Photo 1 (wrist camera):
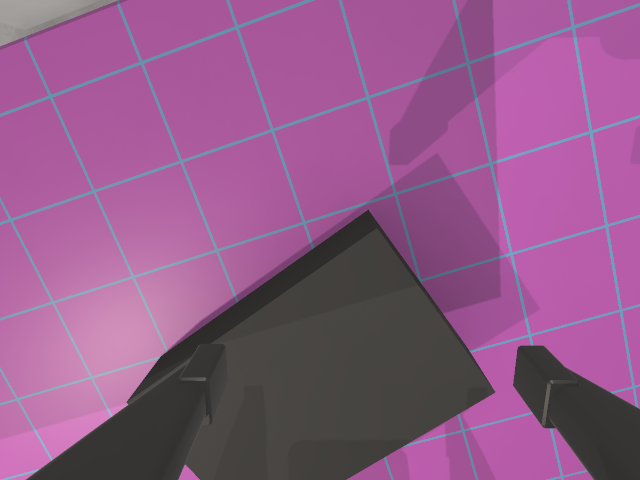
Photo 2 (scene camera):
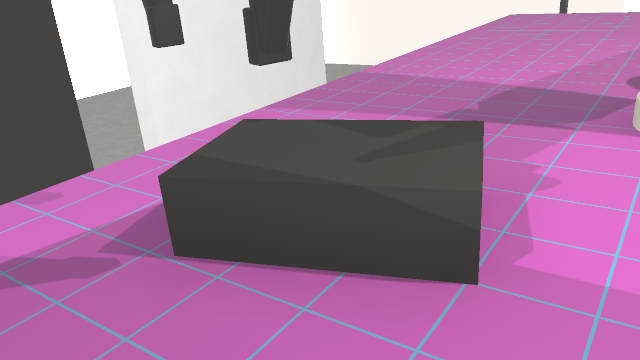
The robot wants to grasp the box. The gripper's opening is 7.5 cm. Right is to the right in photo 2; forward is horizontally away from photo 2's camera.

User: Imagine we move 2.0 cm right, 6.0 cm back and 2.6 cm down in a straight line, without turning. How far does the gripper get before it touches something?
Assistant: All the way
